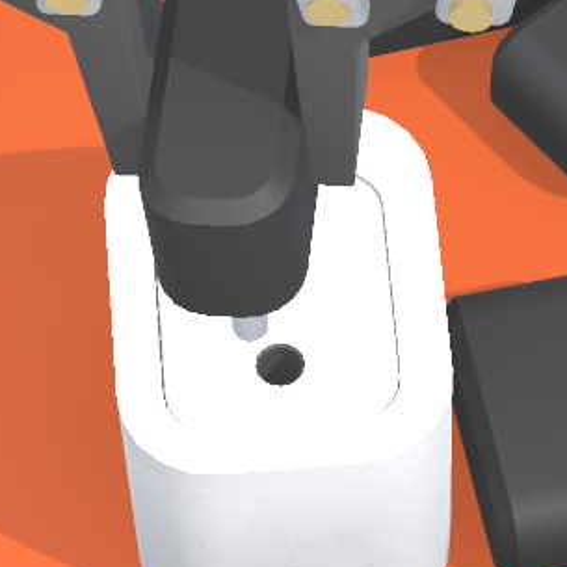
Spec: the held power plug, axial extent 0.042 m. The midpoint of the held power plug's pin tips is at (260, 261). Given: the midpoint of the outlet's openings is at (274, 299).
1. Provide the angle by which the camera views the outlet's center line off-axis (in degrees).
31°
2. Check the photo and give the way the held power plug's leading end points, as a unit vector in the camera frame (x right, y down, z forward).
[0.11, 0.45, 0.89]
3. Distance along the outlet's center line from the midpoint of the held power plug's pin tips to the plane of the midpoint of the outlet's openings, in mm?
12.8 mm
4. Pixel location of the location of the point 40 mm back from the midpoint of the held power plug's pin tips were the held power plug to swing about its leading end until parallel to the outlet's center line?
(246, 72)
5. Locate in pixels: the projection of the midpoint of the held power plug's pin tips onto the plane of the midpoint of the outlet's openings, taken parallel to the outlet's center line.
(263, 315)
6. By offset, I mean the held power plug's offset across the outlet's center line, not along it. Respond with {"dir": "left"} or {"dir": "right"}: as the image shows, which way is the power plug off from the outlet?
{"dir": "left"}
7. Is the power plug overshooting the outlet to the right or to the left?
left
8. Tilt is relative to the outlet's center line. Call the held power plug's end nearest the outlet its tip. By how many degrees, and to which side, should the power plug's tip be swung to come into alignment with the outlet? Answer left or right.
3 degrees, left
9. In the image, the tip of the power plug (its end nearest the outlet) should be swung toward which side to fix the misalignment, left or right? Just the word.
left
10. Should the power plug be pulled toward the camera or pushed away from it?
pushed
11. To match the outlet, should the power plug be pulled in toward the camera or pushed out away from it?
Pushed out
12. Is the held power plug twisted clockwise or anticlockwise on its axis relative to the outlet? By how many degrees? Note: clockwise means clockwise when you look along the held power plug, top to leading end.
Clockwise, 11°
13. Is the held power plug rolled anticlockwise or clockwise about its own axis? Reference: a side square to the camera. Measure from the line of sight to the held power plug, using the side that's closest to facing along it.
Clockwise
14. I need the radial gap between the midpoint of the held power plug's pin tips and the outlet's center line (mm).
2.7 mm
